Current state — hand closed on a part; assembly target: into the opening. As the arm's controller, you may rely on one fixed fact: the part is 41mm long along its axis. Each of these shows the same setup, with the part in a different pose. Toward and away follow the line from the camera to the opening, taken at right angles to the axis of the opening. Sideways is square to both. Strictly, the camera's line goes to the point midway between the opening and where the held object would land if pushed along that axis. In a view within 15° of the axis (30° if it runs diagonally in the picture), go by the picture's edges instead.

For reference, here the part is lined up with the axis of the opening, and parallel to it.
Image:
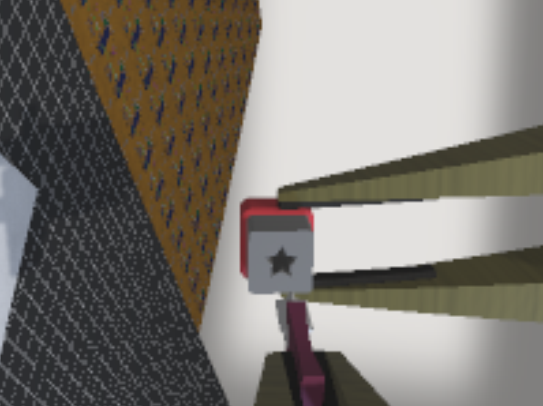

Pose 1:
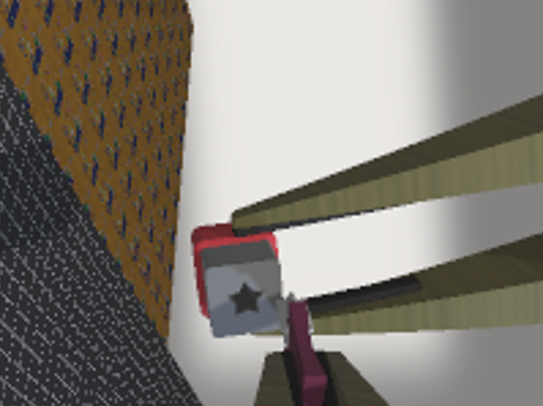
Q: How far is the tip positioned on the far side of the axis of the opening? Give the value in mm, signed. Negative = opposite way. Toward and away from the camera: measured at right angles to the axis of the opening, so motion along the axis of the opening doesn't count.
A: 4.3
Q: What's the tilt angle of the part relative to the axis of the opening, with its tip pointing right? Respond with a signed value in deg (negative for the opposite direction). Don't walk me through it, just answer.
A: 5

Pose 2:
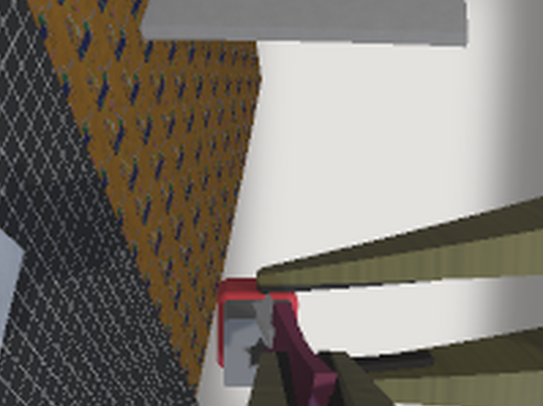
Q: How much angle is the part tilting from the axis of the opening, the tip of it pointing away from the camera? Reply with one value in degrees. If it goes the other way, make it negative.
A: -4
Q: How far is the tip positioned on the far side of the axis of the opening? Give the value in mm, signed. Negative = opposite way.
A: -10.6
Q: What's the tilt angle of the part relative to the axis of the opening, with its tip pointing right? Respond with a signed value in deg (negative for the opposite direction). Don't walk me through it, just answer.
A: -8

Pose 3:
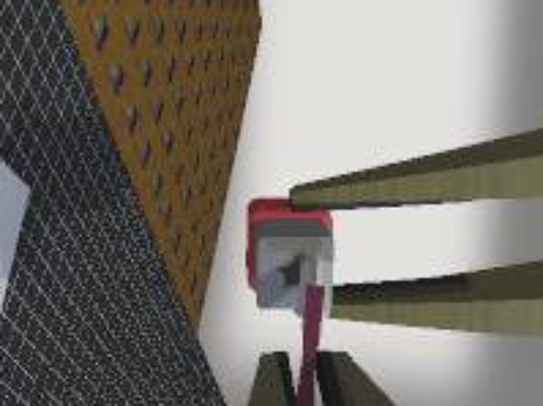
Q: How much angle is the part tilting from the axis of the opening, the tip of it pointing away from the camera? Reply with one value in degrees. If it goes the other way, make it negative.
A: -18
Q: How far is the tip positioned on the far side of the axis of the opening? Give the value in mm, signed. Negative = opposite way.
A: -1.2
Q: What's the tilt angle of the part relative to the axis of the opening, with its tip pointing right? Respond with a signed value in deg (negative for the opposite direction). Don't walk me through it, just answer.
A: 15

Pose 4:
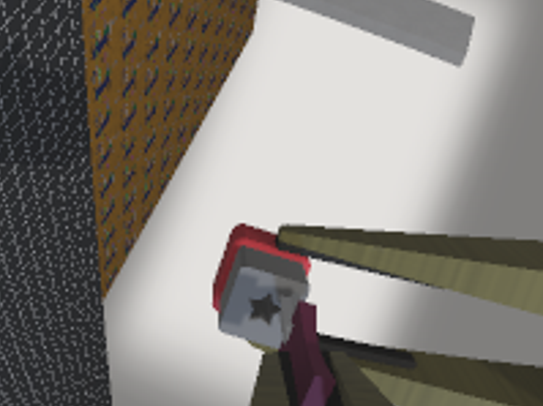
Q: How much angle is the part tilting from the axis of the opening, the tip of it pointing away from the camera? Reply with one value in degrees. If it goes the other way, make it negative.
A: 0
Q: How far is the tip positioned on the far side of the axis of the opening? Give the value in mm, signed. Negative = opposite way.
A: -0.6
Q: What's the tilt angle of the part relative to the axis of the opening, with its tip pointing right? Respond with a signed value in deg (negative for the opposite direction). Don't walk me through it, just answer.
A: 0

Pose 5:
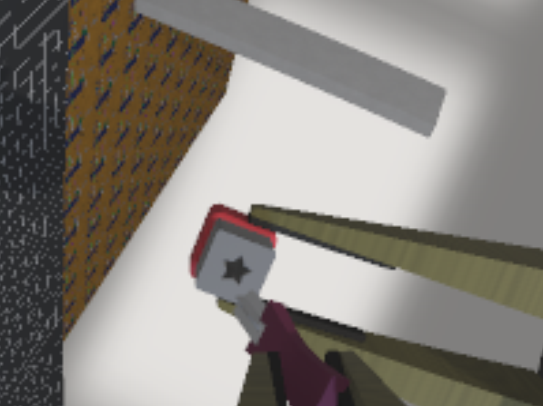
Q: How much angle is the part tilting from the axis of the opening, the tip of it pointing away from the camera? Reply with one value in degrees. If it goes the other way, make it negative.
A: -9
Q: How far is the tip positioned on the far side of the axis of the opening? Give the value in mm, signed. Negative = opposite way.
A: -1.2
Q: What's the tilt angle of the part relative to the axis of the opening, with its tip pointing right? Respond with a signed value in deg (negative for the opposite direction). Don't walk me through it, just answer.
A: -13

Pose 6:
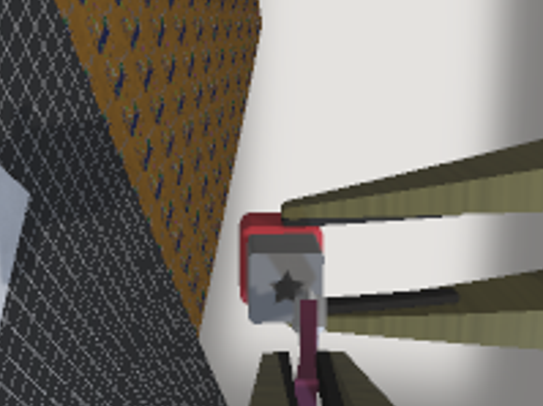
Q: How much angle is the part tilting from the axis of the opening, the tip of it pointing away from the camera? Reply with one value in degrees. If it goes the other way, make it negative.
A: 0
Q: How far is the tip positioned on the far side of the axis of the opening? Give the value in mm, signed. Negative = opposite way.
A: 2.7
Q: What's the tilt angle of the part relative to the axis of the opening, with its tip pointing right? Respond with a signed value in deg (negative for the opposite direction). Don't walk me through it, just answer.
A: 7

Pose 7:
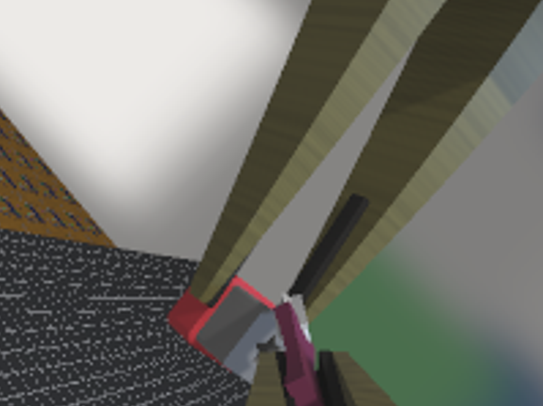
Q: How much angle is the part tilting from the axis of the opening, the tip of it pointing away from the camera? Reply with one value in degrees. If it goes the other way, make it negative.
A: 23
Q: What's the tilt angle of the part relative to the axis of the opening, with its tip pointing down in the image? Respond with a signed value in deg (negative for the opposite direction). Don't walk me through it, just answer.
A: -17
